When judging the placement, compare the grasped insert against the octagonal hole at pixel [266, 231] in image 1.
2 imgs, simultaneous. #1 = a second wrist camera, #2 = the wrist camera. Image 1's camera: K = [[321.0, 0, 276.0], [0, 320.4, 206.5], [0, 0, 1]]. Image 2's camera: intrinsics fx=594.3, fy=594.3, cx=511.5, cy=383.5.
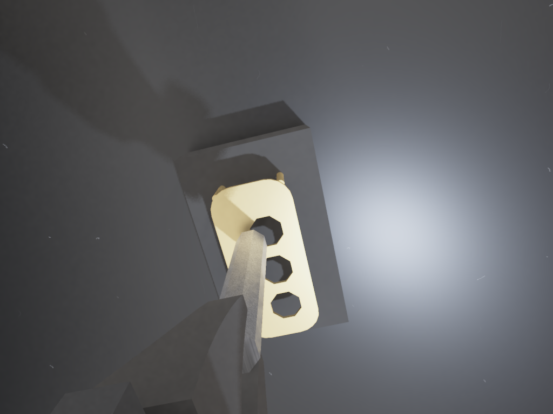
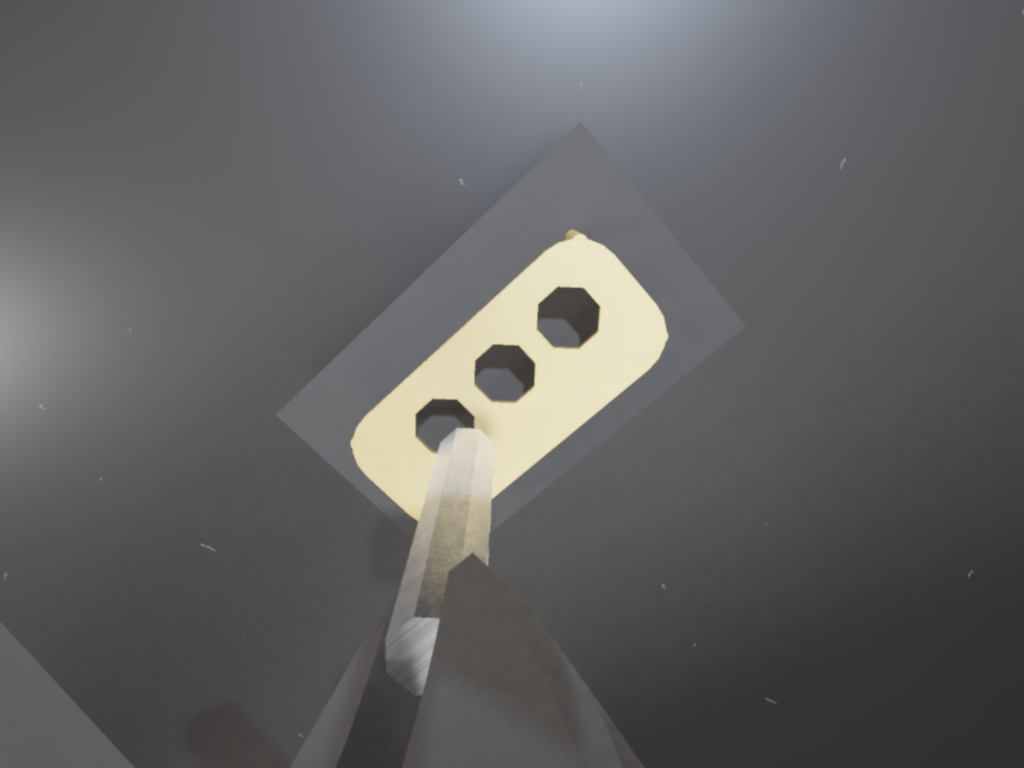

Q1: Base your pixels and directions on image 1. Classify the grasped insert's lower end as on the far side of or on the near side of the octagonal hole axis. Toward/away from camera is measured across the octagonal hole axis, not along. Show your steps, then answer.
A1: Image 1: leading end at [251, 244], octagonal hole at [266, 231]
Image 2: leading end at [467, 453], octagonal hole at [444, 426]
Let g be the gap along the axis, d the offset away from image 1's camera, and s the offset to the right in image 1
s ≈ -8.7 mm
In image 1 it looks 8.5 mm out along the axis: 0.38 g + 0.92 d + 0.05 s = 8.5
In image 2 it looks 6.7 mm out along the axis: 0.38 g - 0.57 d - 0.72 s = 6.7
Solving: g = 9.7 mm, d = 5.7 mm
=> far side
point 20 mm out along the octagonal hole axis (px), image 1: [265, 244]
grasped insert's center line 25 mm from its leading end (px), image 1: [248, 262]
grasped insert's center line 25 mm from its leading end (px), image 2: [461, 488]
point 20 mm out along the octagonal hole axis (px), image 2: [438, 450]
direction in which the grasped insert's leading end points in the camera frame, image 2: [0.00, -0.30, 0.95]
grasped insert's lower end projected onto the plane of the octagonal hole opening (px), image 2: [469, 442]
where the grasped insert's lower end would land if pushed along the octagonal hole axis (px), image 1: [252, 238]

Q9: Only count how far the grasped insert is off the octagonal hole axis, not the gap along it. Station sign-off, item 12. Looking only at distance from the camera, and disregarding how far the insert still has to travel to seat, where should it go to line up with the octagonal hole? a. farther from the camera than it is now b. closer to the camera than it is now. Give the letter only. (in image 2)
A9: b

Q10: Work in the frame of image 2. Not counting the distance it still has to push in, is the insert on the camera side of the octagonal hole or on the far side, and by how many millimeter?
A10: On the far side, 3.8 mm.
